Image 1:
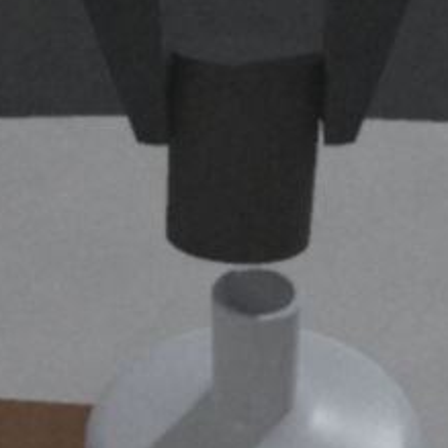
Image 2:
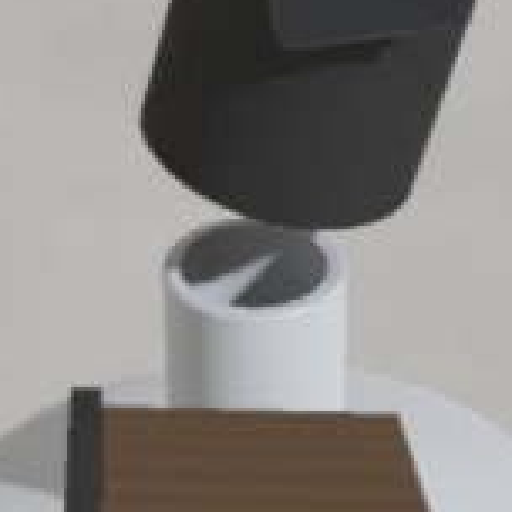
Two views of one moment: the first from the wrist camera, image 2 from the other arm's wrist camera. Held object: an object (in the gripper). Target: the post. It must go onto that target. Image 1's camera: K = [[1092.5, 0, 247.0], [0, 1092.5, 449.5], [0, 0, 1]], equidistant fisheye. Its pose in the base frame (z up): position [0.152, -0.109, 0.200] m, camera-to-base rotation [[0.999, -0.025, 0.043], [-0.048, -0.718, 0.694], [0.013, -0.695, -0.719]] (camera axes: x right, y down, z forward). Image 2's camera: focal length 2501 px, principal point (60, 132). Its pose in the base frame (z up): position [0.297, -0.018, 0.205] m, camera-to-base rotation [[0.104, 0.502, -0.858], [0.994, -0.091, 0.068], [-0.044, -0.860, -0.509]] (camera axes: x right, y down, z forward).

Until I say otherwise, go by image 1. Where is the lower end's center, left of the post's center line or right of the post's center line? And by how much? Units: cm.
0.3 cm left
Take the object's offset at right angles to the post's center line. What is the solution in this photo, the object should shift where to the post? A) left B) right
B
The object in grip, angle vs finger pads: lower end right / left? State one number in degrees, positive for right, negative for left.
-3
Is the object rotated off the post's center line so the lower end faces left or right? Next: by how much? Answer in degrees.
3° left
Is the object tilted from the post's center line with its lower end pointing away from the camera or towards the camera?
towards
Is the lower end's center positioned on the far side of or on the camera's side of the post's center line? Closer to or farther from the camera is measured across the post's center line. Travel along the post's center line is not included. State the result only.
far side
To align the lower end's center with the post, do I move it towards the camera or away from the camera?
towards
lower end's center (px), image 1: (237, 238)
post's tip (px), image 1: (257, 291)
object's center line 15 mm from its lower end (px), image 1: (244, 126)
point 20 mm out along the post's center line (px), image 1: (260, 160)
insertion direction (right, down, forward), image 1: [-0.01, 0.70, 0.72]
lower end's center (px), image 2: (275, 149)
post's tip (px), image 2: (253, 264)
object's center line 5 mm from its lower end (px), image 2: (294, 86)
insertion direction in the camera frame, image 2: [0.04, 0.86, 0.51]
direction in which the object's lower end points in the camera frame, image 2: [-0.20, 0.83, 0.53]
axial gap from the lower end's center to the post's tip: 0.7 cm
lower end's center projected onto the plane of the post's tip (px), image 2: (275, 241)
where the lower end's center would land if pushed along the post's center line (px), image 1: (237, 282)
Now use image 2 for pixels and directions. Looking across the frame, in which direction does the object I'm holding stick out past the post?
To the right.
